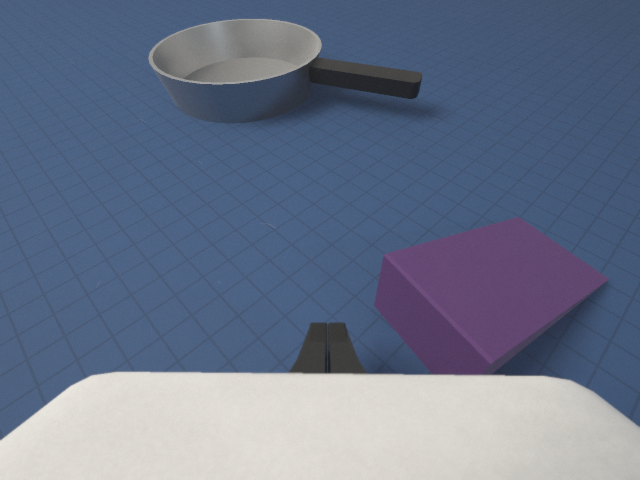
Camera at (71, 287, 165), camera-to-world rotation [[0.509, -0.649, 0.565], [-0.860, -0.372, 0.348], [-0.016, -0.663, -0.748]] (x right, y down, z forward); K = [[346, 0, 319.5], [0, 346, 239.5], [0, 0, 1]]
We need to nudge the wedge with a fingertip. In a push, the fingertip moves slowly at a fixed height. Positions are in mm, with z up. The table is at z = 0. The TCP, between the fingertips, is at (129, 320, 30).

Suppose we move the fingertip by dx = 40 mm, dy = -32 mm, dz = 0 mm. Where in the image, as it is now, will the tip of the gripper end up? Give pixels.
(433, 297)

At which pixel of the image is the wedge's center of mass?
(479, 293)

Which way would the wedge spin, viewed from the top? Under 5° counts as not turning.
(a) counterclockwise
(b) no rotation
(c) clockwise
b

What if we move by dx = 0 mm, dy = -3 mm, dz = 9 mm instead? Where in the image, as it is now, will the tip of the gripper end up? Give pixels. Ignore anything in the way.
(334, 327)

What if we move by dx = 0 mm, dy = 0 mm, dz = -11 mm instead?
(328, 345)
